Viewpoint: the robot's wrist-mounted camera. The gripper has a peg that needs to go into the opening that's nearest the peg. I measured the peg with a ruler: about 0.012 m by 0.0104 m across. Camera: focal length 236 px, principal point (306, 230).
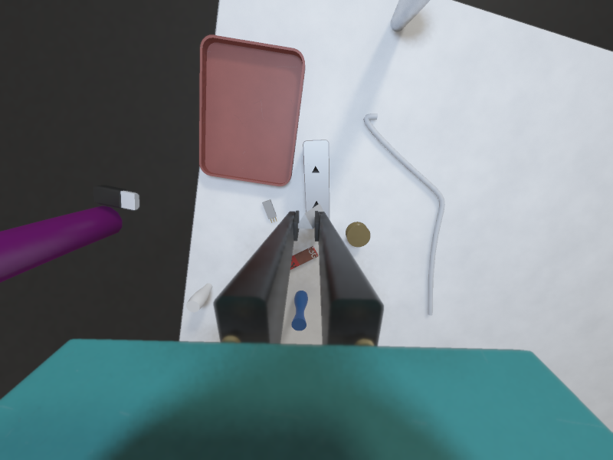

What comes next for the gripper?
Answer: Tilt the peg's tail end 9° right and 6° down in the image, pivoting on its tip. Roll it 3° counterclockwise, as seen from its tail end. Shift the peg 2 mm left and 3 mm down in the image. Then guide it straight in.
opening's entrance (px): (316, 206)
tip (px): (319, 210)
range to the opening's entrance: 26.8 cm
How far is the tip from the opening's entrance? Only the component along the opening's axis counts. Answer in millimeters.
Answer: Can't tell exactly from nearly end-on: roughly 22 to 50 mm. A look from the side would settle it.
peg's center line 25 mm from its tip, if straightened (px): (320, 216)
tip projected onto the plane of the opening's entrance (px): (318, 204)
